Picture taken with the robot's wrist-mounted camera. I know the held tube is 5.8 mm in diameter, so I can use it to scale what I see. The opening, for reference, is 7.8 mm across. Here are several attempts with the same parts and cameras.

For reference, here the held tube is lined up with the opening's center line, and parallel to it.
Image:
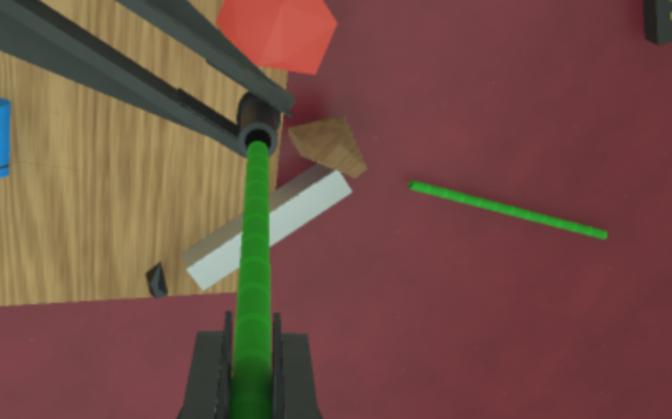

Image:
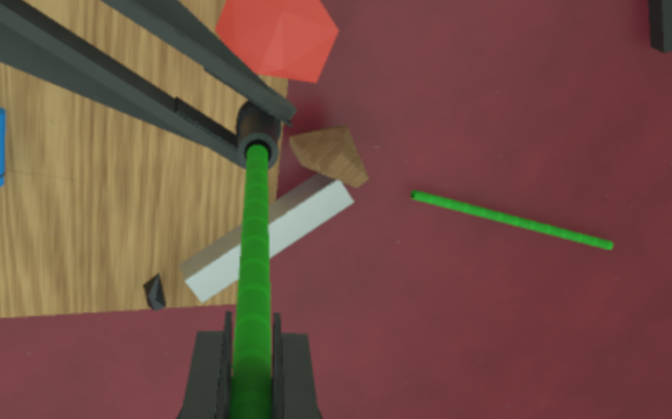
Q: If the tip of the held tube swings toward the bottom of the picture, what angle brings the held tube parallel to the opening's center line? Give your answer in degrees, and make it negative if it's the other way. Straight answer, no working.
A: 0
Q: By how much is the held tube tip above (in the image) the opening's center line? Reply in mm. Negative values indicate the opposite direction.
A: -0.4
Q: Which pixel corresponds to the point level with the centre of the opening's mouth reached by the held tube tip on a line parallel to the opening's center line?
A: (257, 154)

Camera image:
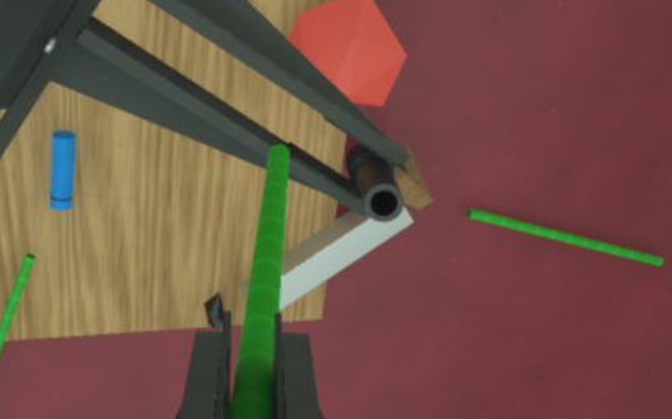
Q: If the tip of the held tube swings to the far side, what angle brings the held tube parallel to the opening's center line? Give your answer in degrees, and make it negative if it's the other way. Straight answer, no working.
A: -1
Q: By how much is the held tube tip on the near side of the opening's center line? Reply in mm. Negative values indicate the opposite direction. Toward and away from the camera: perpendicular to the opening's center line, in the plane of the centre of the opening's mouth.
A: 22.0
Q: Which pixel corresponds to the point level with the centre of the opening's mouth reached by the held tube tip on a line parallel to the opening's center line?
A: (279, 152)
